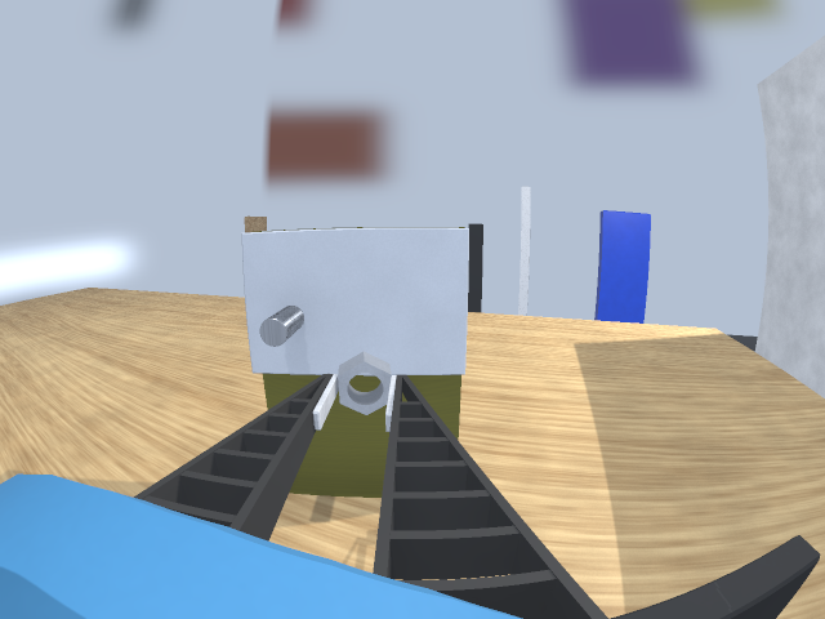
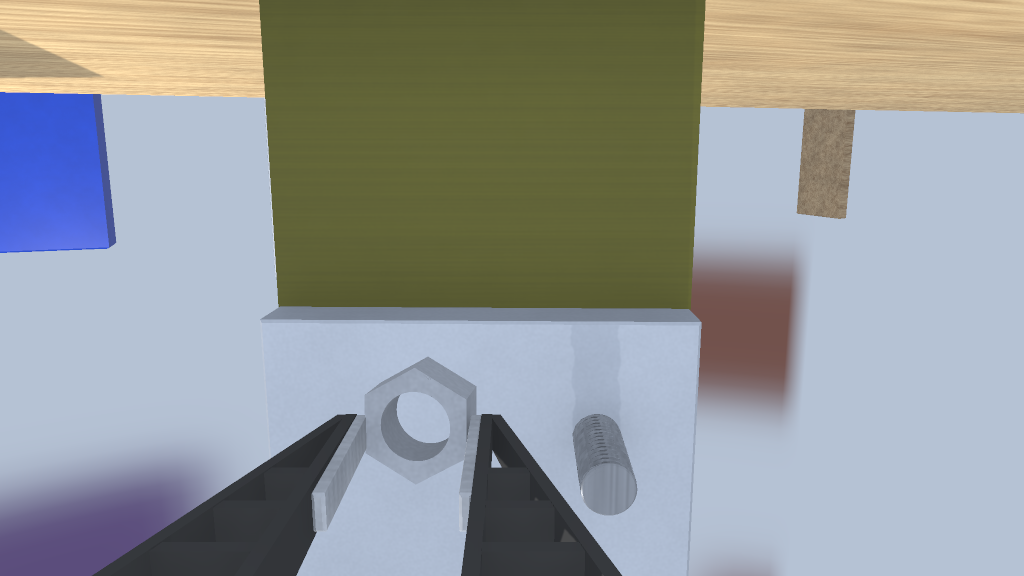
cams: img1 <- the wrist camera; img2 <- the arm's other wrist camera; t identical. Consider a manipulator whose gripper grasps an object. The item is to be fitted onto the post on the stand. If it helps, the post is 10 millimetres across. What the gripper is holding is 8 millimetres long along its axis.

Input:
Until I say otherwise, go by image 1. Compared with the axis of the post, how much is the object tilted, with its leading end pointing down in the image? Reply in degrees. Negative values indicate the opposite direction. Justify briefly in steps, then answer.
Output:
Leading end at (364, 377)
10 mm back along its center line: (365, 391)
If it were straight, that would be at (361, 389)
The difference has a component of 2.3 px down in the image
At about 3.06 px/mm, that's 2.3 / 3.06 = 0.8 mm
Its tail end leans asin(0.8 / 10) = 5° that way, so its leading end points up in the image
Answer: -5
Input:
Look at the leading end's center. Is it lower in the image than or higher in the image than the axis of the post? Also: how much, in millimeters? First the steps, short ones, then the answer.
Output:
Leading end at (364, 377), post at (272, 332)
Gap along the axis ≈ 1.3 mm
Pushed straight on, it lands at (365, 375)
Its miss has a component of 42.3 px down in the image
Scale that way ≈ 2.94 px/mm
Offset = 42.3 / 2.94 = 14.4 mm
Answer: lower, 14.4 mm
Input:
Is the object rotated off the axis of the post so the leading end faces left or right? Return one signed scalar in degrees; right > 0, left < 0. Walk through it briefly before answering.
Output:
Leading end at (364, 377)
10 mm back along its center line: (365, 391)
If it were straight, that would be at (361, 389)
The difference has a component of 3.6 px right
At about 3.33 px/mm, that's 3.6 / 3.33 = 1.1 mm
Its tail end leans asin(1.1 / 10) = 6° that way, so its leading end points left
Answer: -6
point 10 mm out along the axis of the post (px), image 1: (262, 341)
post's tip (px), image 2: (609, 490)
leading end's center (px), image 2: (428, 411)
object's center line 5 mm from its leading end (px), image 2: (421, 420)
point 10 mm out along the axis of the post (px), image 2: (616, 520)
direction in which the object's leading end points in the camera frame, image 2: [0.13, -0.11, 0.98]
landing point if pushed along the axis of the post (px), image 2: (429, 408)
